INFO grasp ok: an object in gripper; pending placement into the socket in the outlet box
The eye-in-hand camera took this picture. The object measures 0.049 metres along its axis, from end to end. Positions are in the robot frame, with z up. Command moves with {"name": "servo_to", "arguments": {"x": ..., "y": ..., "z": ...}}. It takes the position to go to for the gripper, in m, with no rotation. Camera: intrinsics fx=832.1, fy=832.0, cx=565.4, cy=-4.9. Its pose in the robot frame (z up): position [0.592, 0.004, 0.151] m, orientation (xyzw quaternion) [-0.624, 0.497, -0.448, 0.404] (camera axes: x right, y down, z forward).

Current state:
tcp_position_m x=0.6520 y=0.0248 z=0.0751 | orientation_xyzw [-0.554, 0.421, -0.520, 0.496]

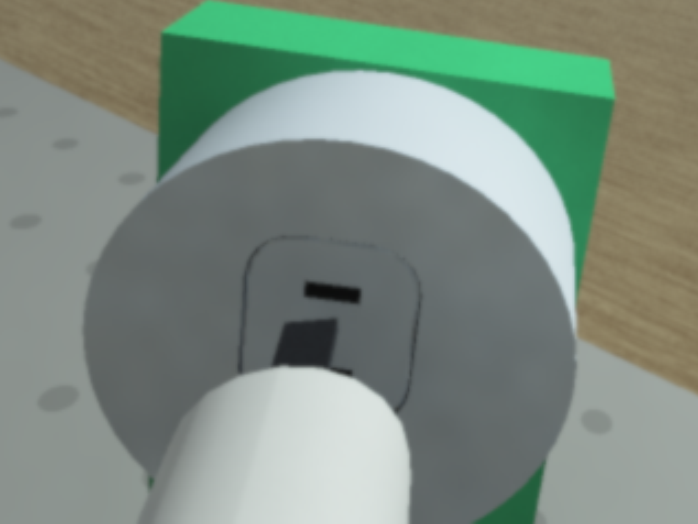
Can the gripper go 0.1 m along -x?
{"name": "servo_to", "arguments": {"x": 0.5520, "y": 0.0248, "z": 0.0751}}
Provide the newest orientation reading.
[-0.554, 0.421, -0.520, 0.496]
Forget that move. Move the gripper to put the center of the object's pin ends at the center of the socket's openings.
{"name": "servo_to", "arguments": {"x": 0.6573, "y": 0.0254, "z": 0.0758}}
